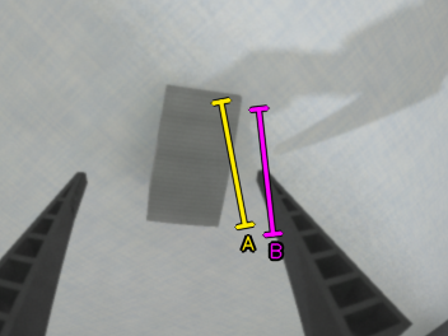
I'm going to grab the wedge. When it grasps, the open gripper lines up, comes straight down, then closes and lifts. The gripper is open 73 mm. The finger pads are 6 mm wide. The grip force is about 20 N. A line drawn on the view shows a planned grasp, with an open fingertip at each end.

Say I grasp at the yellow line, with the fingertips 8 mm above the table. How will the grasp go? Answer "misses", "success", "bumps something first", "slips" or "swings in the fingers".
slips
